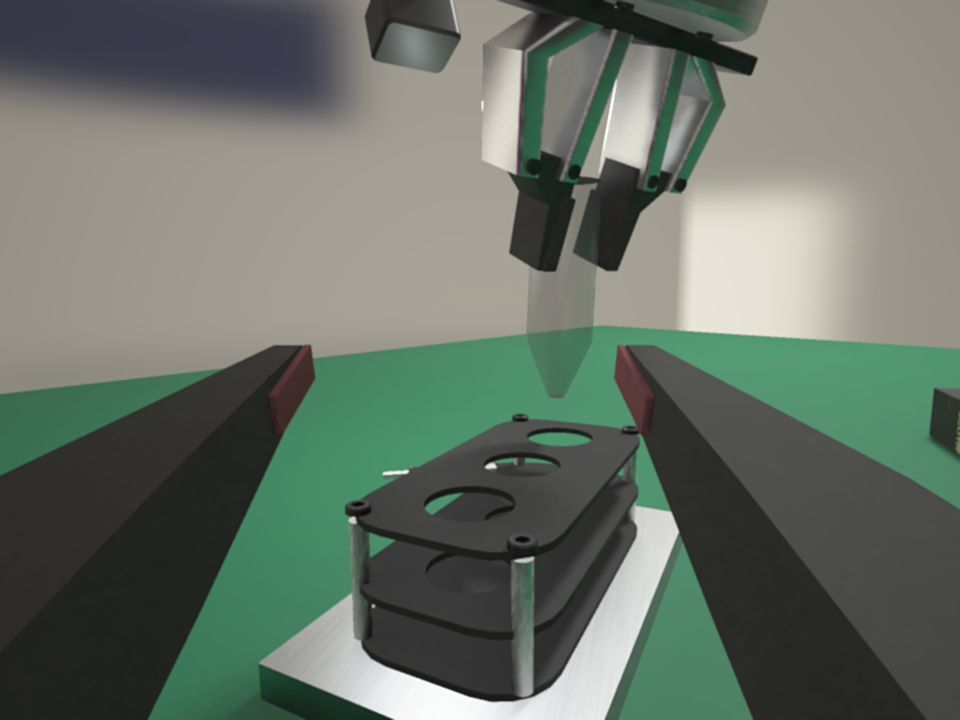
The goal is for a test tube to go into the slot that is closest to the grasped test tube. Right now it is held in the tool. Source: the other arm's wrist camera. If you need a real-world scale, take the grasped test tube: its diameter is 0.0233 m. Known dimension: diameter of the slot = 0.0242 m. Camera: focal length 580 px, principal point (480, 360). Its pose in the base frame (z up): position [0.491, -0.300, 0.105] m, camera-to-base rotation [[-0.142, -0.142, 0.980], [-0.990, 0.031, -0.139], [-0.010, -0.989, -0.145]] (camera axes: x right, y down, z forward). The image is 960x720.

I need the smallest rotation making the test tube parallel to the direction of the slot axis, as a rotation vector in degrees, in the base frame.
[-2, 2, 0]

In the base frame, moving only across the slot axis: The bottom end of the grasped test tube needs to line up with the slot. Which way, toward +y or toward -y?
-y

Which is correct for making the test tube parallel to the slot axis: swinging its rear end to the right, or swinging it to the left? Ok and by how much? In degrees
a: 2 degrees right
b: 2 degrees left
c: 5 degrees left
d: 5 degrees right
b

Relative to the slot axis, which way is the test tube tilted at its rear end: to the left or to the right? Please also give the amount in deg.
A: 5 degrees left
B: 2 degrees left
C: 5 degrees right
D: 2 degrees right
D

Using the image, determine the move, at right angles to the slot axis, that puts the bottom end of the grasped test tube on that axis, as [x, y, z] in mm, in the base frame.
[1.4, -1.8, 0.0]

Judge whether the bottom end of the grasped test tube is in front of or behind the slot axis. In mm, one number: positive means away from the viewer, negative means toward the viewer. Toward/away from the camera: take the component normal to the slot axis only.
-1.8
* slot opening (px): (559, 436)
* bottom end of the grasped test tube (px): (556, 396)
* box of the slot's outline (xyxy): [526, 427, 592, 445]
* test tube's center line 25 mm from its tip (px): (559, 327)
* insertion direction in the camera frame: [0.01, 0.99, 0.15]
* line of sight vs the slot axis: 74 degrees
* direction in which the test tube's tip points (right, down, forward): [-0.03, 0.99, 0.17]
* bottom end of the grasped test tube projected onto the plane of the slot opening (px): (555, 437)
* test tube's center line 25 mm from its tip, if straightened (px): (556, 327)
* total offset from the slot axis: 2.3 mm
